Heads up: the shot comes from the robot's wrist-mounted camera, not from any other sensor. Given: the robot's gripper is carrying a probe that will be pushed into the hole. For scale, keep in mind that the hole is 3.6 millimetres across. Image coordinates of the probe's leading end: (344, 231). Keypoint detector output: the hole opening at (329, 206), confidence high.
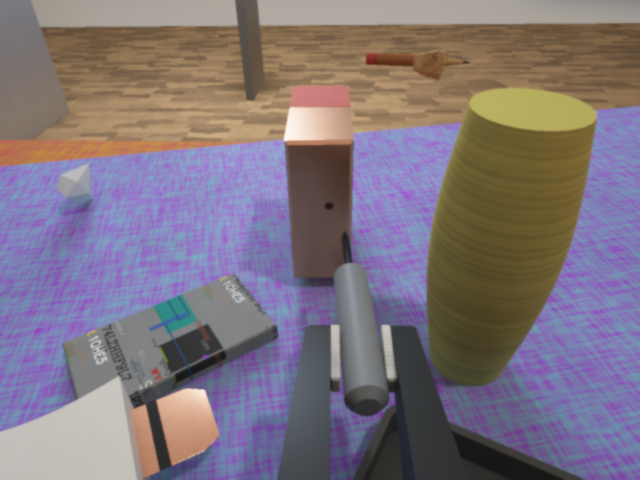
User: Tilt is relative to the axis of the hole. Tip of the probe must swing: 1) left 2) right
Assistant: 2
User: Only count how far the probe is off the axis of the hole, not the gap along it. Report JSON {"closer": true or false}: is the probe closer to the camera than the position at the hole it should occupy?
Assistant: {"closer": true}
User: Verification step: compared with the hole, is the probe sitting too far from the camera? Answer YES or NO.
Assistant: NO
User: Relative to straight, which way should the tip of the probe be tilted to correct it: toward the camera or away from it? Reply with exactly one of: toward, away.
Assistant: toward
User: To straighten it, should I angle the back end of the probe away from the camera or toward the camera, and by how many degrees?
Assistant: Away from the camera, 3 degrees
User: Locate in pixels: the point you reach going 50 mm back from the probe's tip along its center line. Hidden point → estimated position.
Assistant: (358, 334)
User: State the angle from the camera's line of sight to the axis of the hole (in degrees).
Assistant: 32°
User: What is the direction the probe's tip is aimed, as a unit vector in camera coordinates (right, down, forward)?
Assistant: [-0.03, -0.55, 0.83]
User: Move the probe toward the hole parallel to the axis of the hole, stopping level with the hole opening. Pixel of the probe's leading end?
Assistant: (342, 200)
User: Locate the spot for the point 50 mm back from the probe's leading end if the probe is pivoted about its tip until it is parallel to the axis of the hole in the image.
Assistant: (350, 341)
